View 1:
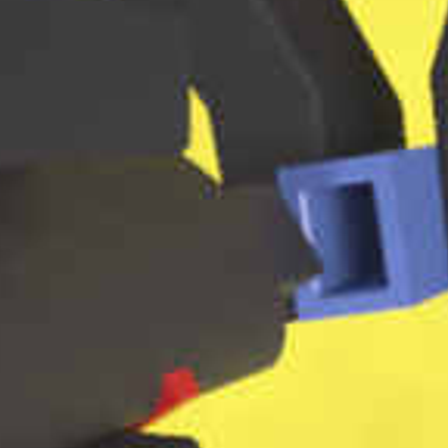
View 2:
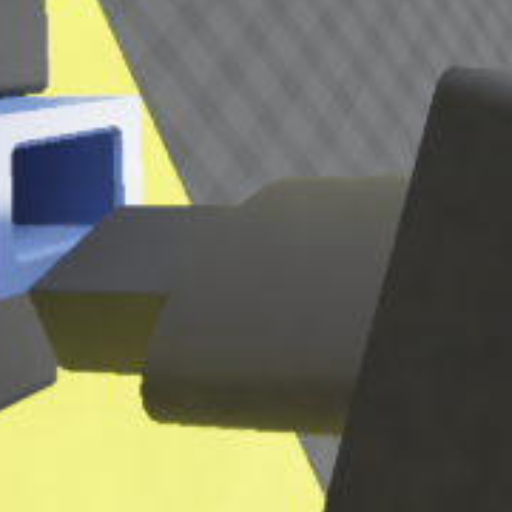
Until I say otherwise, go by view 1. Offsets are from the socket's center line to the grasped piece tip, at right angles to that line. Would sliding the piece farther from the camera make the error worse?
Yes
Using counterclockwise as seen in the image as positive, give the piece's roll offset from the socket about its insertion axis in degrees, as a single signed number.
23.8
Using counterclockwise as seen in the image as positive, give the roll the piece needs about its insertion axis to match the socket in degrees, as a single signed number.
-23.8
